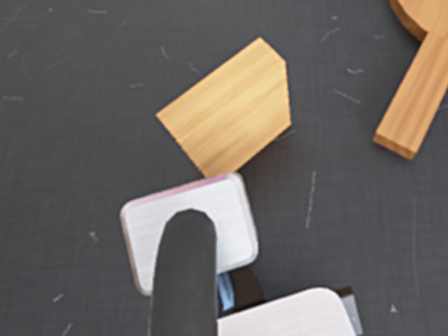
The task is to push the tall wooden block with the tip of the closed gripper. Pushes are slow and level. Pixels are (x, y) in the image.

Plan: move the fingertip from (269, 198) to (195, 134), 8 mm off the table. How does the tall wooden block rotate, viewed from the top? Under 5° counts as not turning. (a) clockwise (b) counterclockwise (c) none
a
